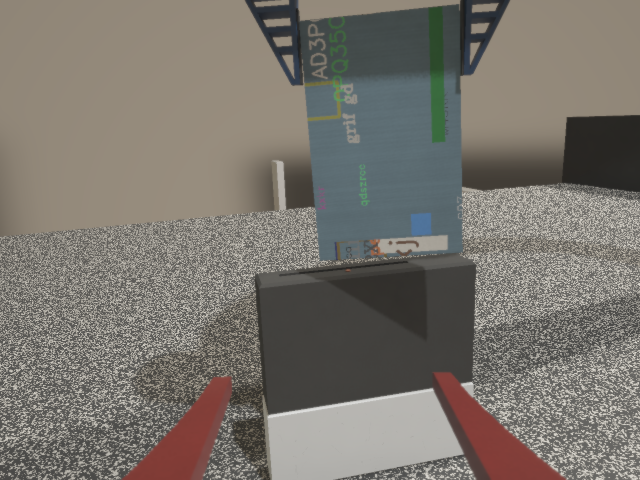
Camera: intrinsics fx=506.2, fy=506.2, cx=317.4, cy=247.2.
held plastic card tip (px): (390, 256)
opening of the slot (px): (345, 268)
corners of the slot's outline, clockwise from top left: (278, 274), (406, 260), (409, 262), (279, 276)
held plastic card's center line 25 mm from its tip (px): (386, 191)
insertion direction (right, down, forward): [0.04, 0.97, 0.24]
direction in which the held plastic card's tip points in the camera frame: [0.08, 0.96, 0.25]
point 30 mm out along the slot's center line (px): (343, 197)
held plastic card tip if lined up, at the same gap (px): (344, 247)
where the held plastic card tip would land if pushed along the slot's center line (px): (390, 279)
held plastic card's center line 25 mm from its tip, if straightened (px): (389, 191)
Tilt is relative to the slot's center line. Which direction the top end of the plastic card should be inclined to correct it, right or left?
It should be inclined to the right.
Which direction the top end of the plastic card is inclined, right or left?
It is inclined to the left.
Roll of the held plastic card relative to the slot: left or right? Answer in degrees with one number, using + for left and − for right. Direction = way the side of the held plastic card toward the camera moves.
+17.6
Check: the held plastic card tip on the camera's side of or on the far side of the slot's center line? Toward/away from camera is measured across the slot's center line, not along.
camera's side
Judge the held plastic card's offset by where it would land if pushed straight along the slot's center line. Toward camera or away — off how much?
16 mm toward the camera.
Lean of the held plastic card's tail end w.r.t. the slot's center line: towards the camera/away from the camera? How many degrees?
towards, 0.6°
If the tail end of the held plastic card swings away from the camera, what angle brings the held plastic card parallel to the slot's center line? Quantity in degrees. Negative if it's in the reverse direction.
+0.6
